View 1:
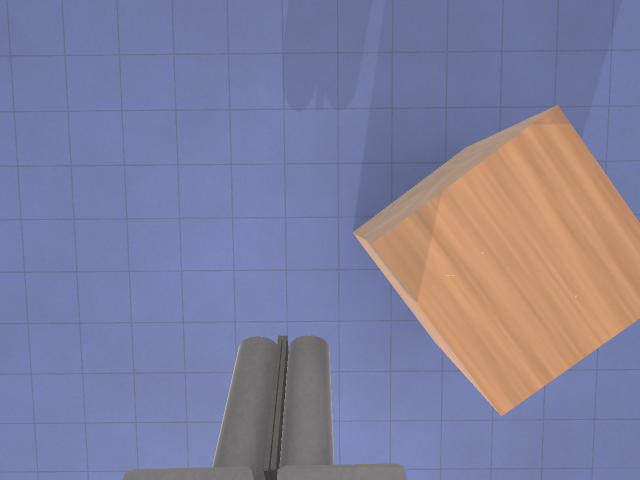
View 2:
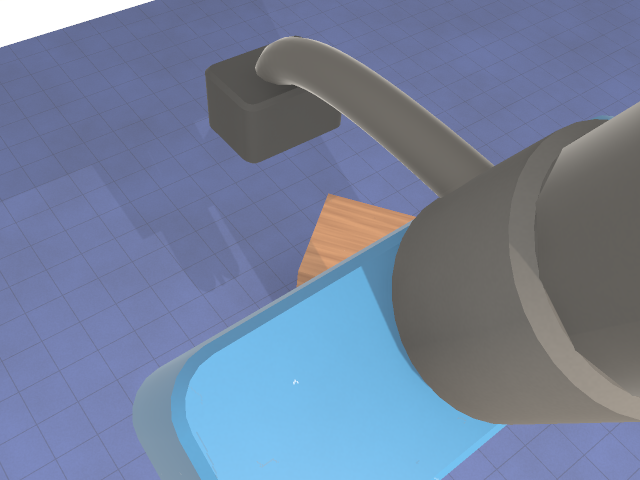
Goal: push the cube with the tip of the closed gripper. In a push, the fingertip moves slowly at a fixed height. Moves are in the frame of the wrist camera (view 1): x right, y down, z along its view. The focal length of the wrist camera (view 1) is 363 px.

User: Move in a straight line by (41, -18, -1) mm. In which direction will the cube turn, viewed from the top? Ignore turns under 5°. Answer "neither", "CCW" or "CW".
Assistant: neither

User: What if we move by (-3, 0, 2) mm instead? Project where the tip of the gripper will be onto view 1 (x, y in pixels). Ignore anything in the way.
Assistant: (272, 352)

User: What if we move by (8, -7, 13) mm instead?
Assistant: (318, 318)
